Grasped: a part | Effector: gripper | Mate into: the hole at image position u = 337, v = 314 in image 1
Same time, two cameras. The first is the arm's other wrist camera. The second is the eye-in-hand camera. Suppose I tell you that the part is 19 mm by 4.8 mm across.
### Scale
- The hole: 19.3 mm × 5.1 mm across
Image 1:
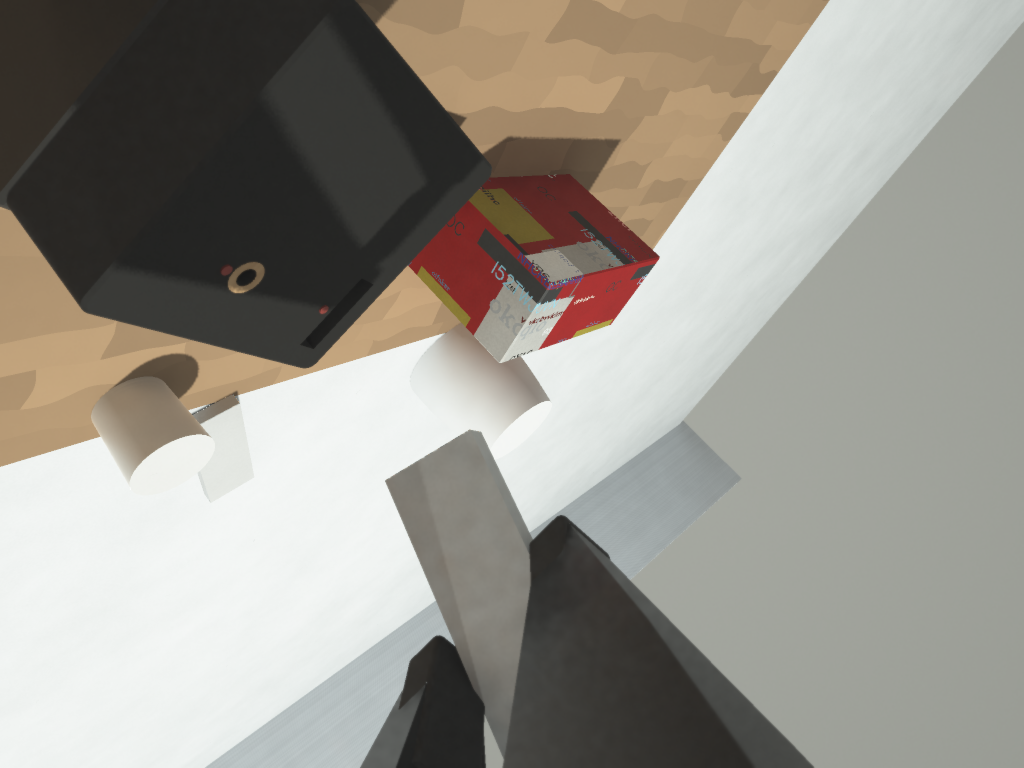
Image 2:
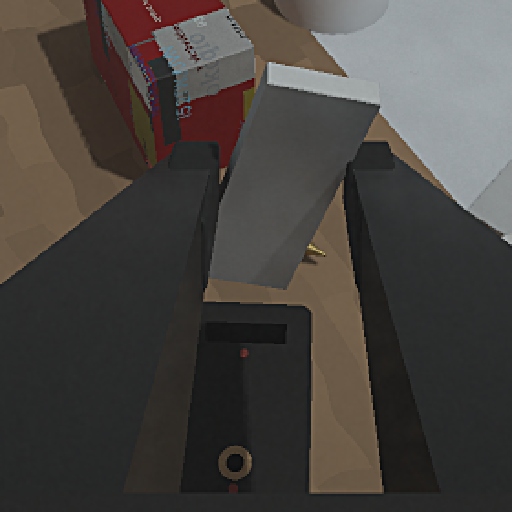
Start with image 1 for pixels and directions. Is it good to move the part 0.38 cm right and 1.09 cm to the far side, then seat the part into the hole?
No. Swing the part's rear end 15° right and 2° to the near side, pivoting on its tip. Twist it 2° clockwise, as seen from its rear end. Then make that move, and slide it straight in.
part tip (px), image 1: (432, 455)
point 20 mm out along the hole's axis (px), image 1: (394, 380)
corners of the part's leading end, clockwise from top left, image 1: (384, 480), (469, 428), (480, 430), (397, 480)
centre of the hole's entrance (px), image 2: (245, 332)
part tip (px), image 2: (239, 272)
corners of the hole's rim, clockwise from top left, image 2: (205, 321), (286, 324), (286, 344), (203, 341)
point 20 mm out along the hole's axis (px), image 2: (243, 283)
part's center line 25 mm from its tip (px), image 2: (272, 200)
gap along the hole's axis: 4.10 cm
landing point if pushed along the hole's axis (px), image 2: (244, 379)
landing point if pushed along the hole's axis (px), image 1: (303, 304)
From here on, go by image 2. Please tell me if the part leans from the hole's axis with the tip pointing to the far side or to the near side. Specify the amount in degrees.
4° to the far side
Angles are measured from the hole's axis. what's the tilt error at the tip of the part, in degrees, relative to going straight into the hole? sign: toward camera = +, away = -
-4°
